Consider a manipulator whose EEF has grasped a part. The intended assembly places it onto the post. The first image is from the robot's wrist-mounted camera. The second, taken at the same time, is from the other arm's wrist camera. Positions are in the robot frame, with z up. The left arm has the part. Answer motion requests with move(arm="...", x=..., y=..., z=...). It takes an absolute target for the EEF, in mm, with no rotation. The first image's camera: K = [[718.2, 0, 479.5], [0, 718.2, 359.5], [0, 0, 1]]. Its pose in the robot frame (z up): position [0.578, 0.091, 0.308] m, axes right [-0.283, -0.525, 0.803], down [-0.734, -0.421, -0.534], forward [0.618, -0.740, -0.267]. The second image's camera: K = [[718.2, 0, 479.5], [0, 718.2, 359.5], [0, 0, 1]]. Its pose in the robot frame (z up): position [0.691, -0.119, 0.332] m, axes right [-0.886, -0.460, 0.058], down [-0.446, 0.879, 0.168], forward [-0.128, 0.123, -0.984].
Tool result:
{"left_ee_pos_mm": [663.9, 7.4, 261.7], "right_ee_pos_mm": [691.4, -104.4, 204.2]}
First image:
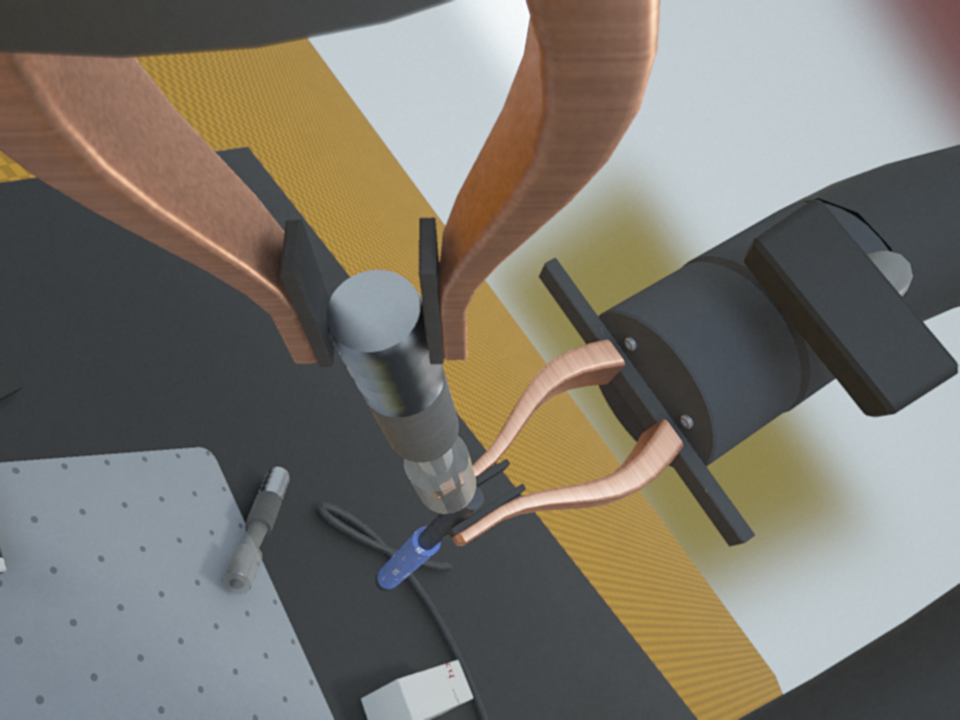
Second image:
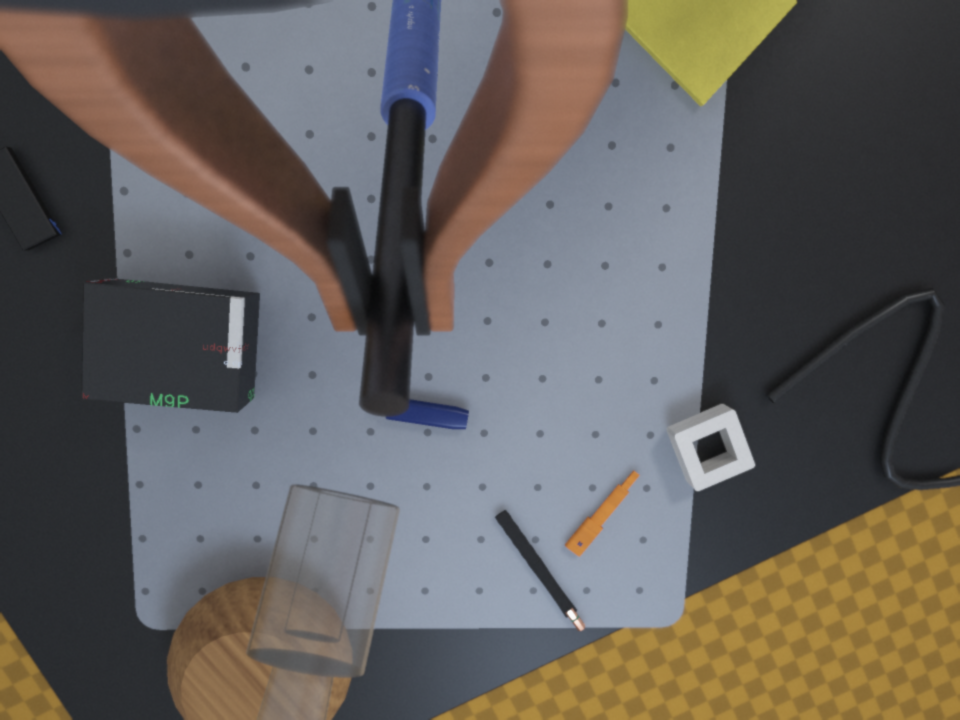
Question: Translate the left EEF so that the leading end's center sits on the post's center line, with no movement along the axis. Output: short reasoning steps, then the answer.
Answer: Now at [663.9, 7.4, 261.7]
Move by [-2.4, -7.9, 6.9]
x: 663.9 - 2.4 = 661.5
y: 7.4 - 7.9 = -0.5
z: 261.7 + 6.9 = 268.6
Final answer: move(arm="left", x=661.5, y=-0.5, z=268.6)

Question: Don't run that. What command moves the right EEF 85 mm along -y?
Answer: move(arm="right", x=691.4, y=-189.4, z=204.2)
